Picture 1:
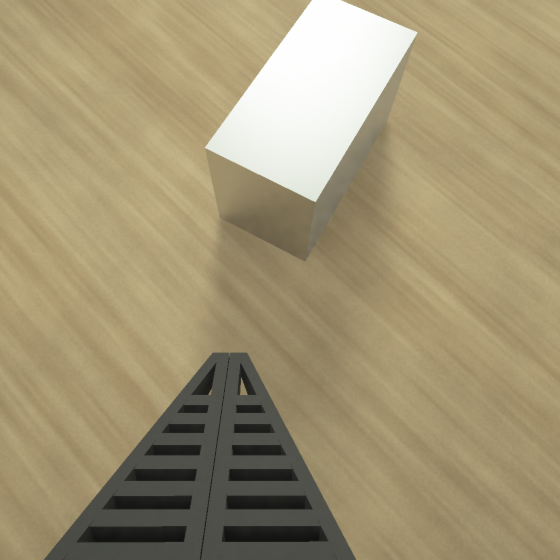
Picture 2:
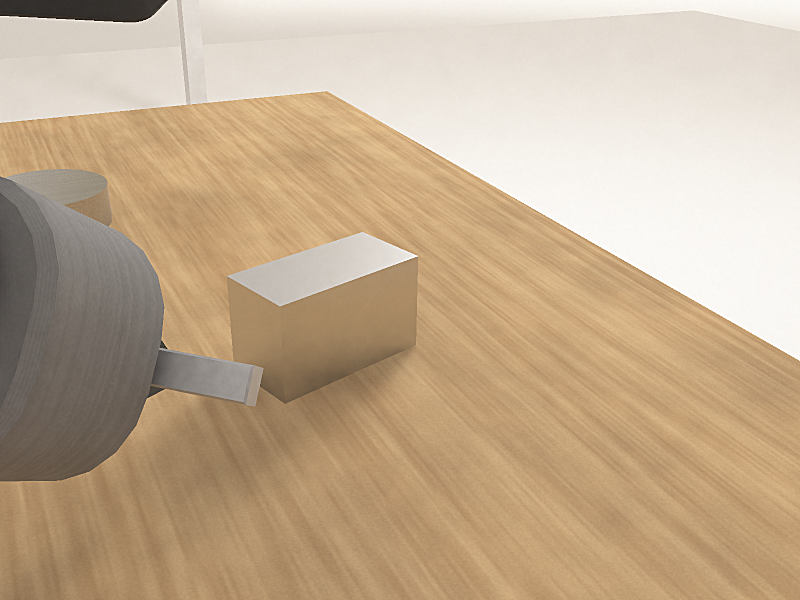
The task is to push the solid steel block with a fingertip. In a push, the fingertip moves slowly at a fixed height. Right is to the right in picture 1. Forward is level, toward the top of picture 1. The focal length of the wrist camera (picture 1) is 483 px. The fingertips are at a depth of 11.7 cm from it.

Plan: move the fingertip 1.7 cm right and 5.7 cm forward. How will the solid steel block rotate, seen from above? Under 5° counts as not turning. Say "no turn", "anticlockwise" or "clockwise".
no turn

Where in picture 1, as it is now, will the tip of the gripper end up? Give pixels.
(297, 159)

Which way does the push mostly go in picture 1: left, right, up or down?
up

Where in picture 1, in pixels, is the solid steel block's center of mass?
(311, 131)

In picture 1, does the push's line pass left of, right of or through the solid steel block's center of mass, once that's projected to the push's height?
Through it
